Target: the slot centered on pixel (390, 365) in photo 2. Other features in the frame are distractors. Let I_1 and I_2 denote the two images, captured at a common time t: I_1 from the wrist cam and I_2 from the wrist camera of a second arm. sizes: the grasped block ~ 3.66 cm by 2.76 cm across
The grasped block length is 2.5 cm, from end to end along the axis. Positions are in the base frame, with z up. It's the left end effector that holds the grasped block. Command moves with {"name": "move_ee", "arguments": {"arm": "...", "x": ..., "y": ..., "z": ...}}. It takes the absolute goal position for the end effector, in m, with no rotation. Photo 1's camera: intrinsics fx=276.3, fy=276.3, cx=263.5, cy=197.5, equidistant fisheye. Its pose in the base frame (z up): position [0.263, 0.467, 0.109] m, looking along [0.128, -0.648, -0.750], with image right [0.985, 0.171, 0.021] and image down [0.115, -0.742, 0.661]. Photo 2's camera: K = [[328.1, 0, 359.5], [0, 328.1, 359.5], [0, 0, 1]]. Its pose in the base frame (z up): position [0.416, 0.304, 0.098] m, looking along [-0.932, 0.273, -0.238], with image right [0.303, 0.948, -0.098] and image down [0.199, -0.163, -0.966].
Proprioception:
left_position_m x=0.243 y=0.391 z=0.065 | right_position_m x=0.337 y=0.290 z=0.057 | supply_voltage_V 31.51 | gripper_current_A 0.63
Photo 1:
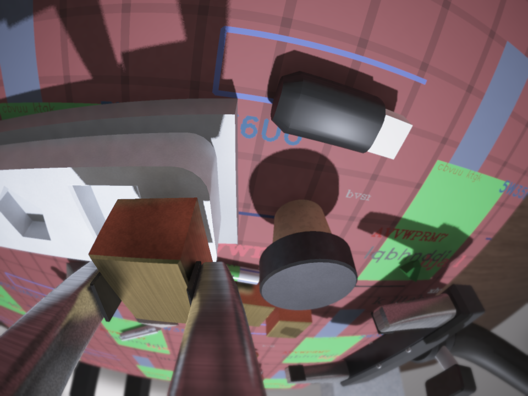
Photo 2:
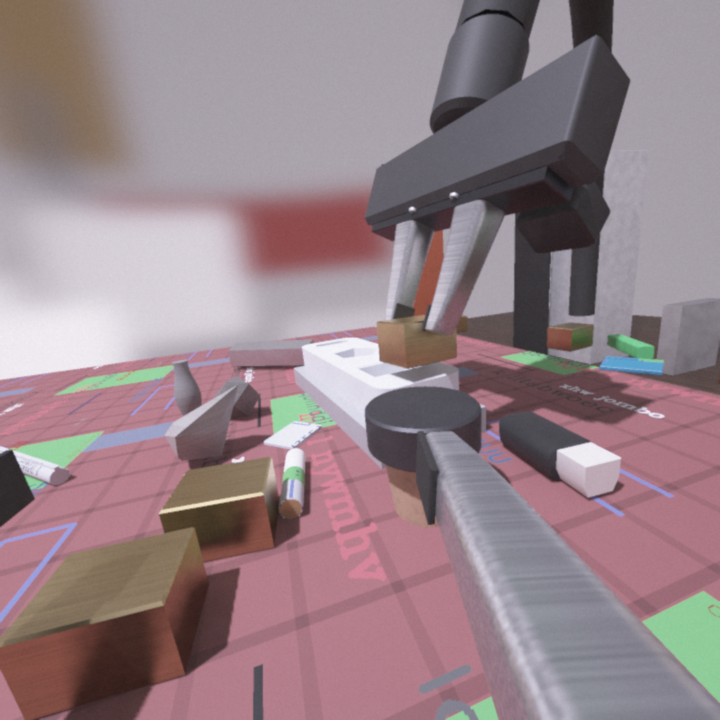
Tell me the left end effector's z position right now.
0.065 m
